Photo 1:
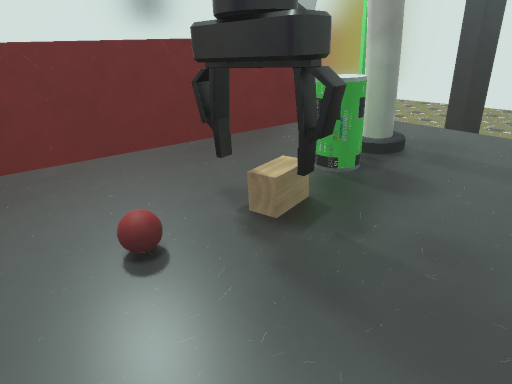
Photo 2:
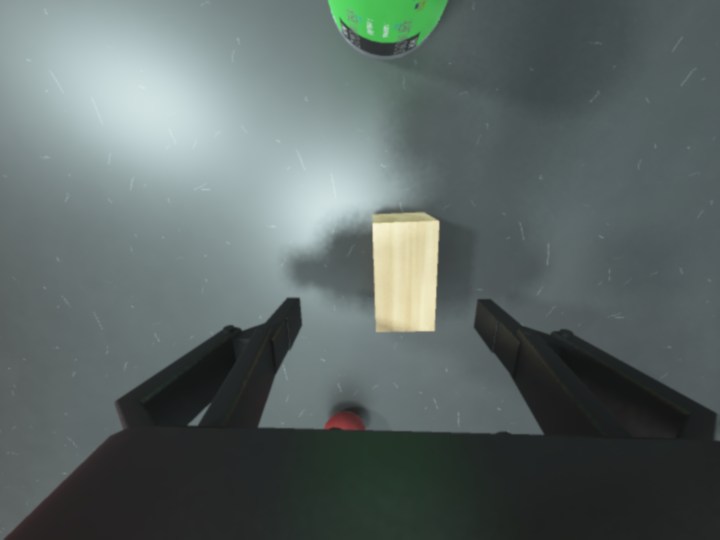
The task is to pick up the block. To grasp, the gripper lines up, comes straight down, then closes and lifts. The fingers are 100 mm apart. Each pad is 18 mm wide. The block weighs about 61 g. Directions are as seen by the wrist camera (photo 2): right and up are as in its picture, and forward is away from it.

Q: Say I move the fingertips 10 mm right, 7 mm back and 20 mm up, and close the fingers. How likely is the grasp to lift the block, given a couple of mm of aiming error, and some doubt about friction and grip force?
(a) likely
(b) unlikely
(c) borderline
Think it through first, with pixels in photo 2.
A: Open fingertips: [317, 278] and [499, 279]
Their height above the table: 49 mm
Way in: clear.
Between the pads: nothing. They close 5 mm short of it.
Answer: b
